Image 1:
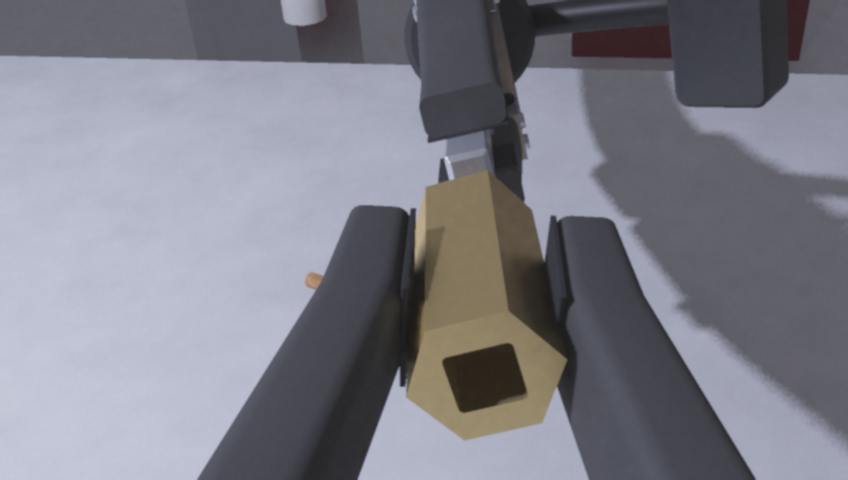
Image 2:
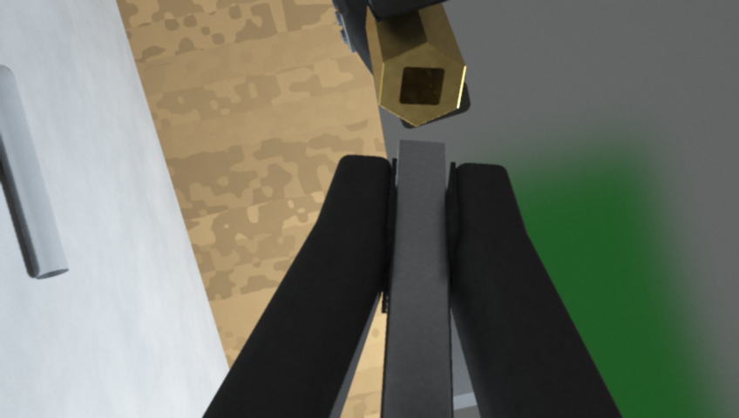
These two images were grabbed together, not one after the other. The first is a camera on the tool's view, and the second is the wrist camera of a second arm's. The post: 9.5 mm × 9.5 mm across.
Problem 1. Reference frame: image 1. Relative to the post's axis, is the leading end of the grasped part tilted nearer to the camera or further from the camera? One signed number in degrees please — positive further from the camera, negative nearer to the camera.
-8
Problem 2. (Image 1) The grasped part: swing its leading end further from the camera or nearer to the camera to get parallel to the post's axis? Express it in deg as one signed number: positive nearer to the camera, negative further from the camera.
-8
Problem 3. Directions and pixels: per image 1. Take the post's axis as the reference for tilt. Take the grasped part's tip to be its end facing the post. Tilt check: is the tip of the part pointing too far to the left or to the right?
left
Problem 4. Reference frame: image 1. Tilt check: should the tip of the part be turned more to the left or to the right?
right
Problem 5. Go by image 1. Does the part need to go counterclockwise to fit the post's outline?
No
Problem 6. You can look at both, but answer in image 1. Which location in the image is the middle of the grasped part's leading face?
[471, 224]
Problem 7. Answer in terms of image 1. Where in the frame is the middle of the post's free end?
[470, 174]
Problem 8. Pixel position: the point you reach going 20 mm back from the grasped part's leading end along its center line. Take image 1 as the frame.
[476, 282]
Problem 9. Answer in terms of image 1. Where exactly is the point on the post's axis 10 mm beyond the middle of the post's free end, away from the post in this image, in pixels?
[470, 189]
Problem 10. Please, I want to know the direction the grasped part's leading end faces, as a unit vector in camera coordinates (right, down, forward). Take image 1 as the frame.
[0.00, -0.48, 0.88]
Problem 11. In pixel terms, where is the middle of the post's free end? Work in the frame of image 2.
[420, 157]
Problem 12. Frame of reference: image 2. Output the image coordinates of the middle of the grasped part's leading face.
[421, 86]
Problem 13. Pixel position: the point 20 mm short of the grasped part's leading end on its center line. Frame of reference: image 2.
[411, 49]
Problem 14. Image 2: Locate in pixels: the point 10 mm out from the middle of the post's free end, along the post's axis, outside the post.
[420, 132]
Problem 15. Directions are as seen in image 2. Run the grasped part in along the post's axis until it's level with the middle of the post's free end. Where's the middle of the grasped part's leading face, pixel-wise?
[420, 158]
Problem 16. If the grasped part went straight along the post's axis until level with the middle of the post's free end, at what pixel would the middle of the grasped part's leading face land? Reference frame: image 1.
[470, 175]
